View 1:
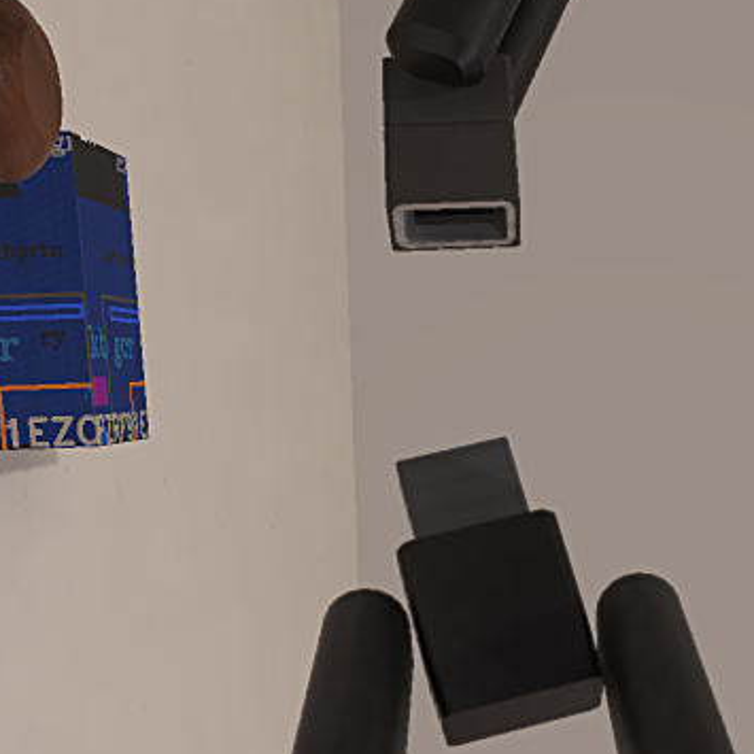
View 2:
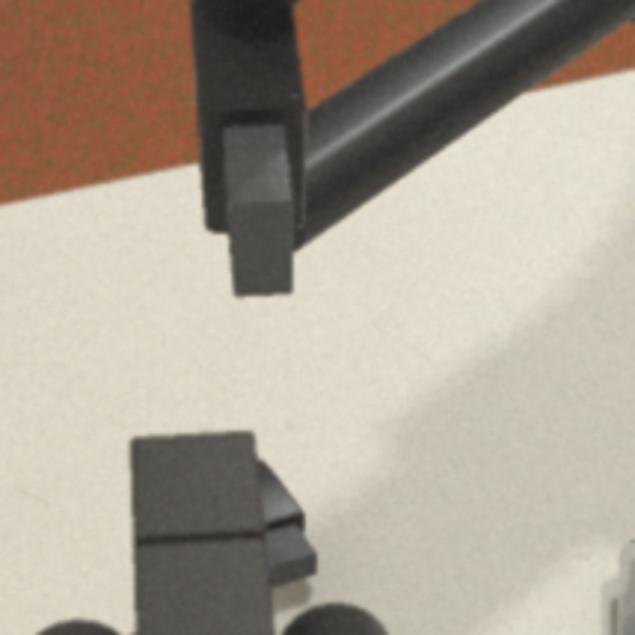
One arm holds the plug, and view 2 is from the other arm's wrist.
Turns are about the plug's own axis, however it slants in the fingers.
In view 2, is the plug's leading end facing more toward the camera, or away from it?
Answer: toward
